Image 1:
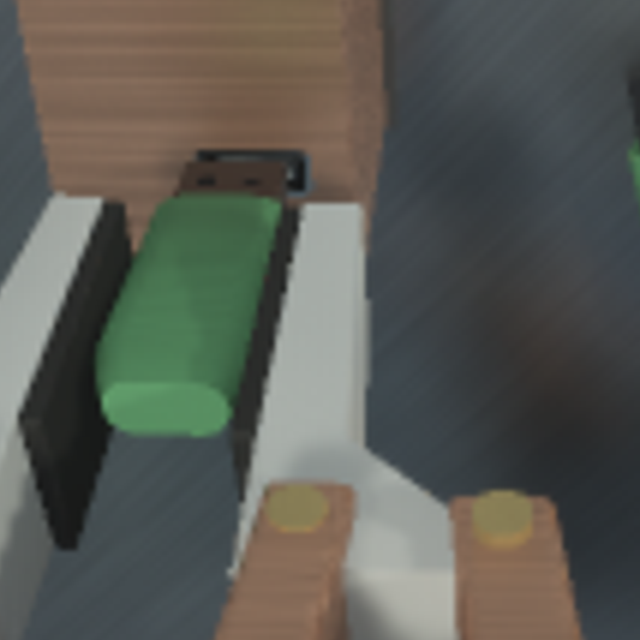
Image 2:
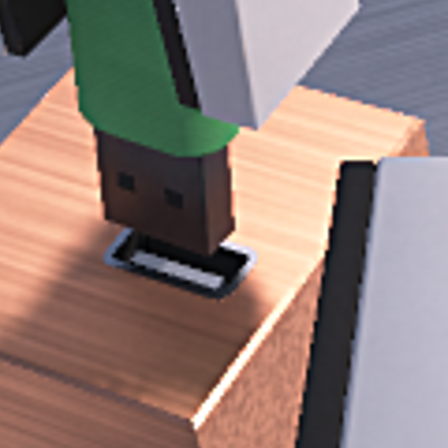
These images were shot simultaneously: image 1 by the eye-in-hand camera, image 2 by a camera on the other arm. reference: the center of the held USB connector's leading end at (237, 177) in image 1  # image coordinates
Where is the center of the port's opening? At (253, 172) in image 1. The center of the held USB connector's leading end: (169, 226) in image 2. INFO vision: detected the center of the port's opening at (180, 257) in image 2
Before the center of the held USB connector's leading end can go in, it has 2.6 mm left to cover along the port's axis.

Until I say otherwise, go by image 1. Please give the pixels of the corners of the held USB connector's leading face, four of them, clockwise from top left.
(186, 160), (287, 160), (289, 194), (189, 194)

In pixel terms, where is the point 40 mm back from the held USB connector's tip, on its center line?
(178, 364)

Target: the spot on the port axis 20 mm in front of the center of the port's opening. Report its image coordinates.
(224, 276)

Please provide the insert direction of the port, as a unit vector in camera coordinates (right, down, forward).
[0.03, -0.48, 0.88]

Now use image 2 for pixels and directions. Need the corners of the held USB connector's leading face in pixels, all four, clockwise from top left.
(102, 220), (130, 194), (236, 231), (209, 259)

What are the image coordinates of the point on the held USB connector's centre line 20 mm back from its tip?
(152, 47)

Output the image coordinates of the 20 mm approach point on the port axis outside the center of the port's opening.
(136, 98)

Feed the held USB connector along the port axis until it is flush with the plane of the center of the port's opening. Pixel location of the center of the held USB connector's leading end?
(174, 245)

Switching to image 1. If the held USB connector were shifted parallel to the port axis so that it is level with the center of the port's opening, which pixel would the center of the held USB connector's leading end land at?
(241, 165)

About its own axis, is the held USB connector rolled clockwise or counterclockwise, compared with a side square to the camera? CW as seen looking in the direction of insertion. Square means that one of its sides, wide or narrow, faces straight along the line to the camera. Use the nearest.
Counterclockwise

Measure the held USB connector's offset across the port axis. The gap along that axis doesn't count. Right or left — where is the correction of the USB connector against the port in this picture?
Right

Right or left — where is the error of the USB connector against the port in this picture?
Left

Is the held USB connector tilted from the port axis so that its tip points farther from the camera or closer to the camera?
Farther

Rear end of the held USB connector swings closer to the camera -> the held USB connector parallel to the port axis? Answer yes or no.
No

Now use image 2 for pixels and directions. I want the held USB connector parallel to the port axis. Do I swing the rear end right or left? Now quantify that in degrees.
Left, 8 degrees

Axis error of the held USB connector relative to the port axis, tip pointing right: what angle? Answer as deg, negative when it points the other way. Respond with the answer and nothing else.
-8

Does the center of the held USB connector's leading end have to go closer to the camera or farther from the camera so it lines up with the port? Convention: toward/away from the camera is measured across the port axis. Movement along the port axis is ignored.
Closer
